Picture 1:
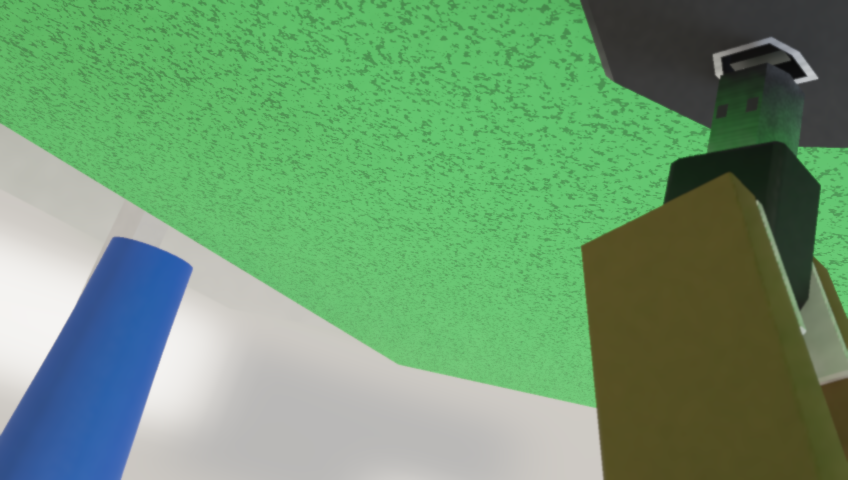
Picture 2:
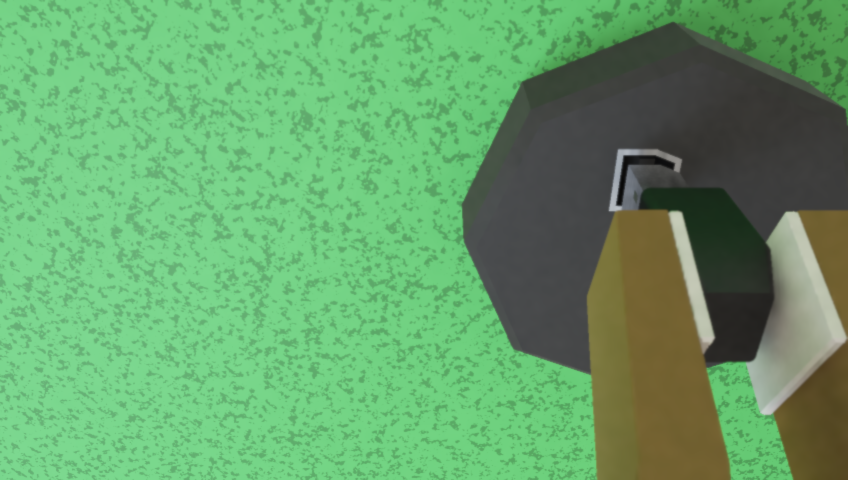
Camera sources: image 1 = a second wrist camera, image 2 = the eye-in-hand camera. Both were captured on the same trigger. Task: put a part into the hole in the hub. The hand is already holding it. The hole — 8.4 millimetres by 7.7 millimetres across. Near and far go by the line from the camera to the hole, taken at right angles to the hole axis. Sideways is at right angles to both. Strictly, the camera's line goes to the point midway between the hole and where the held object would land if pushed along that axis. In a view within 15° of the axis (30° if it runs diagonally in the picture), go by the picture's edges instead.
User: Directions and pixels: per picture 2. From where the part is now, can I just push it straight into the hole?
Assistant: Yes. It's lined up and straight, so push it straight in.
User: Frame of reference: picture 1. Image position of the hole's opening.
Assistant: (758, 67)
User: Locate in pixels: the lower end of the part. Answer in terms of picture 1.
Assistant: (757, 84)
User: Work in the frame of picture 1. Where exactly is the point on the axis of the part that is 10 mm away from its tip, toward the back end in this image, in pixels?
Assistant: (746, 155)
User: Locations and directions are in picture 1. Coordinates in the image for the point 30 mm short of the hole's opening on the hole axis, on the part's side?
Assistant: (724, 296)
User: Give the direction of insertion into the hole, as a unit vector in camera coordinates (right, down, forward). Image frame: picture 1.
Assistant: [0.28, -0.90, 0.32]
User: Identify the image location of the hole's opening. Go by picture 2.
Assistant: (645, 181)
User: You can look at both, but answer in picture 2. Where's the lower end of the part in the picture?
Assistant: (649, 189)
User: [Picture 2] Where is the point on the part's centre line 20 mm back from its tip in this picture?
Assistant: (693, 265)
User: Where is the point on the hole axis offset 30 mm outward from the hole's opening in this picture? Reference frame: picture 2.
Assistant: (715, 302)
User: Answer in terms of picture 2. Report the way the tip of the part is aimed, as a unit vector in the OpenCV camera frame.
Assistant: [0.02, -0.52, 0.86]
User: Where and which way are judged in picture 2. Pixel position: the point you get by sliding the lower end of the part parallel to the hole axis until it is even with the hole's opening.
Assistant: (645, 181)
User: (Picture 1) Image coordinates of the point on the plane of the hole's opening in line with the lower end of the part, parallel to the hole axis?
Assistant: (760, 67)
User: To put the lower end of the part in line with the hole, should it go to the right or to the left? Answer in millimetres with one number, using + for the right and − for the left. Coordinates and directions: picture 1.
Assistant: 0
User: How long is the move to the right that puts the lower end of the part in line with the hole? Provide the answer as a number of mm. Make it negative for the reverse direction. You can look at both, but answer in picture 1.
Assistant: 0
